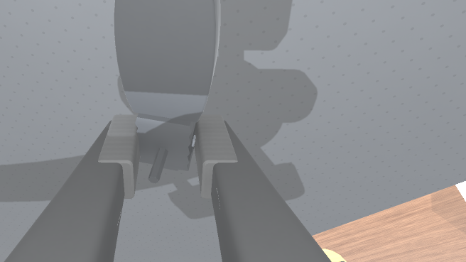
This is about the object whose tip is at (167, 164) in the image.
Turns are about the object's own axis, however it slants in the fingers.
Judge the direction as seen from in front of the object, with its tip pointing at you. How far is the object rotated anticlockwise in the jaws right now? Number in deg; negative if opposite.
13

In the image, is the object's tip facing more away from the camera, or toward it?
away
